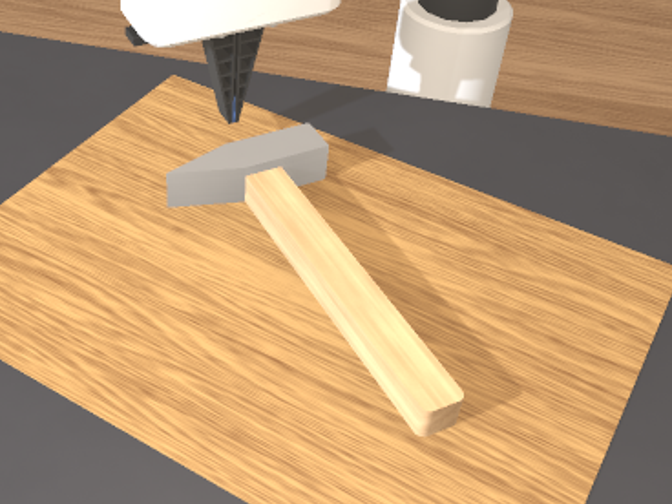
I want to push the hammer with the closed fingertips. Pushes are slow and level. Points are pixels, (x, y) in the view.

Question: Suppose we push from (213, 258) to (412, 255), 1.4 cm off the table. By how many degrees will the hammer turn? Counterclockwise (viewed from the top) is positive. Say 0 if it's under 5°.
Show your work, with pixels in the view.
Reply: In the view, it goes mostly right.
The center of mass is at (266, 178).
The push's line passes below the center of mass.
Pushing right, below the center of mass, turns it counterclockwise.
Answer: 33
